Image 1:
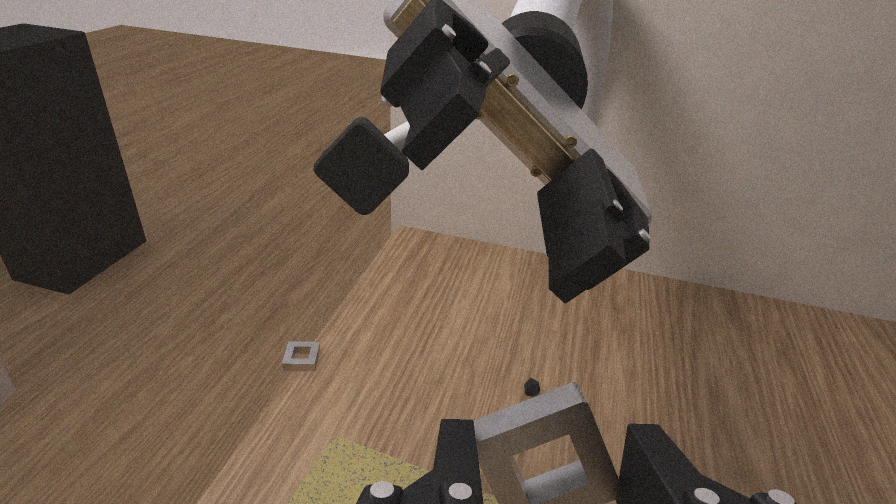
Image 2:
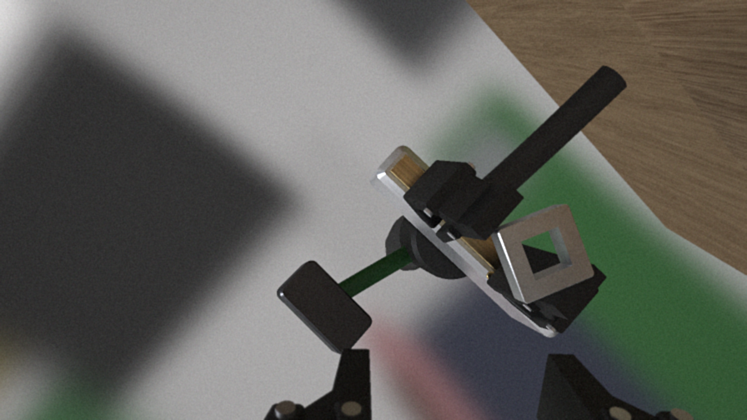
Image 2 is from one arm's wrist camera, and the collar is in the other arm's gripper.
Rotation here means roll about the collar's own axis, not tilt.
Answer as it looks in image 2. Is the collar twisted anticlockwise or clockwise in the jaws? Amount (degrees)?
Clockwise, 26.0°
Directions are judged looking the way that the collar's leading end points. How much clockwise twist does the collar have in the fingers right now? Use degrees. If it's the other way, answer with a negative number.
-26.0
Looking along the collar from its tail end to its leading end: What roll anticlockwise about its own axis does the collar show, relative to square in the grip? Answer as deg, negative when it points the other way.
26.0
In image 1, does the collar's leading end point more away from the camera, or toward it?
Away
